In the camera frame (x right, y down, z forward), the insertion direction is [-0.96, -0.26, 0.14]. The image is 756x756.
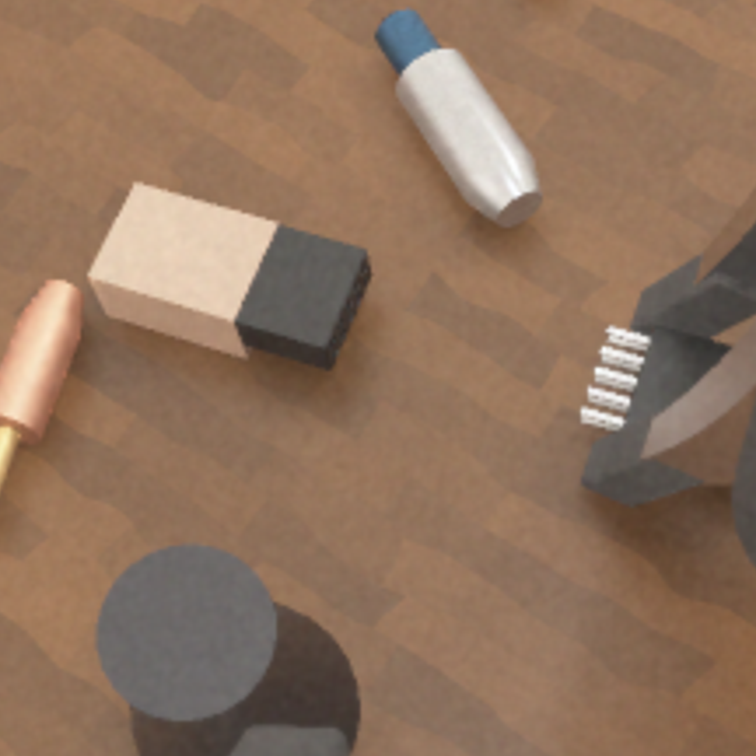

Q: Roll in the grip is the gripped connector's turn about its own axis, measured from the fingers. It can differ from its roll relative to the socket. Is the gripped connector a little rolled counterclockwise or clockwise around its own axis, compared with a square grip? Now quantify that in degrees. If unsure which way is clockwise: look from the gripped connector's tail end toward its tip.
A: 0 deg

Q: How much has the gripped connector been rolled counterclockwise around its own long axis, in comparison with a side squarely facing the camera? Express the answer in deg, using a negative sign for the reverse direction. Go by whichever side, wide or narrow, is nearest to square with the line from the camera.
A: -19
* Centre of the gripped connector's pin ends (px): [595, 374]
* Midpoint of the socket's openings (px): [350, 310]
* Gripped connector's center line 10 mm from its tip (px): [656, 392]
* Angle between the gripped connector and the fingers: 65 deg

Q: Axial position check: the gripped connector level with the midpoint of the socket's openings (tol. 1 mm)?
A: No
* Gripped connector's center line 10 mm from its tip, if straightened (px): [656, 392]
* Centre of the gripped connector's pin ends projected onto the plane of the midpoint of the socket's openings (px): [351, 305]
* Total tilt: 0 deg
